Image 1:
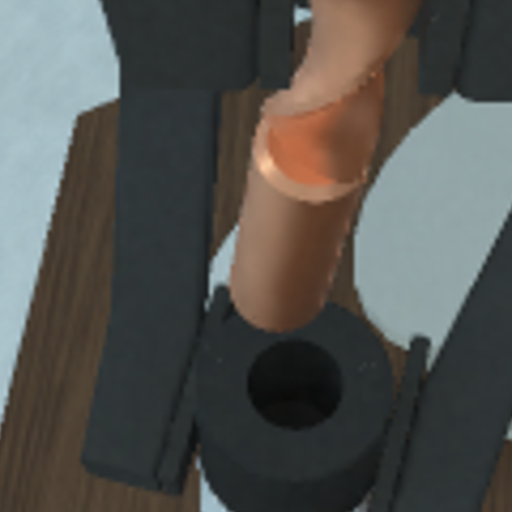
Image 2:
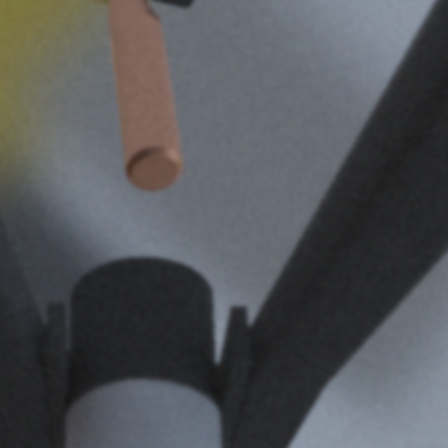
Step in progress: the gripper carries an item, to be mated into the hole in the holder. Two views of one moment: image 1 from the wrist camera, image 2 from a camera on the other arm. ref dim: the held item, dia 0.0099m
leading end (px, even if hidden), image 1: [277, 288]
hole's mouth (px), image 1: [295, 384]
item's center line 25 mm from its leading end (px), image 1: [303, 186]
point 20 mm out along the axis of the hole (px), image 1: [301, 311]
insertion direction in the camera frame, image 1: [-0.01, 0.48, 0.88]
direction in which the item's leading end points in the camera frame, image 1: [-0.08, 0.42, 0.91]
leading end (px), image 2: [154, 173]
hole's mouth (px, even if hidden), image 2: [141, 300]
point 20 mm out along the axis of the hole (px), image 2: [140, 197]
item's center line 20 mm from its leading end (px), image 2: [143, 89]
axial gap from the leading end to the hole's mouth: 26 mm
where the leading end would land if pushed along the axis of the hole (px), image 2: [157, 303]
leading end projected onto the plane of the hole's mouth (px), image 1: [272, 384]
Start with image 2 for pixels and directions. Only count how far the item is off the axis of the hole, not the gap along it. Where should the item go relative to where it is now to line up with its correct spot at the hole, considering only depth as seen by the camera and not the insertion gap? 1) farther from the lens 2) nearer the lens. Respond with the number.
2
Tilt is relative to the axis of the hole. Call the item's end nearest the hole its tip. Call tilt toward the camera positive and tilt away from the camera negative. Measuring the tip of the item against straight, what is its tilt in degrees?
+2°
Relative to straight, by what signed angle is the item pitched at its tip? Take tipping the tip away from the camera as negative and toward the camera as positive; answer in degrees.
+2°
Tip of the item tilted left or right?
Right
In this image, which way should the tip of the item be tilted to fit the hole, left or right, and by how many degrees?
Left, 5 degrees
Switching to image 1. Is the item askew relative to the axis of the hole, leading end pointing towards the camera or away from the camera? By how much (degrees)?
4 deg away
